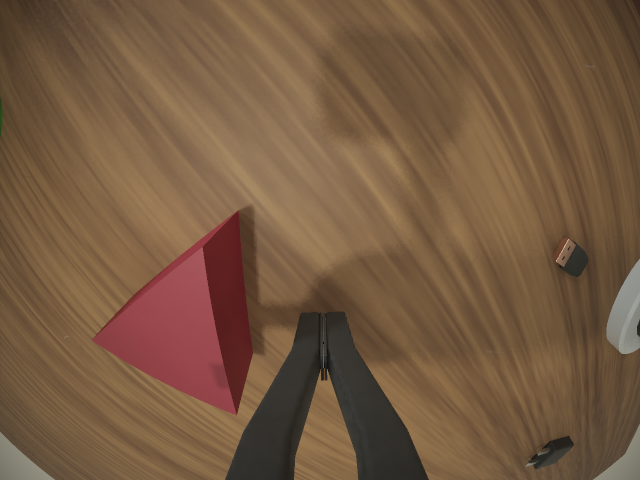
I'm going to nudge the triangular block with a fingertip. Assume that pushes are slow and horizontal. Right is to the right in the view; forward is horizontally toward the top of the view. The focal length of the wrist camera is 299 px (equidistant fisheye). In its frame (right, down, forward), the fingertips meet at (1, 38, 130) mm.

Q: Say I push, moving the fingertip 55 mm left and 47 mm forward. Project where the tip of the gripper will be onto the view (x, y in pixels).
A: (187, 224)

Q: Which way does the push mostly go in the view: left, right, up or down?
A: left

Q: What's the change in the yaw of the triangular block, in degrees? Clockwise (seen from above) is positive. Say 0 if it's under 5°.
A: -40
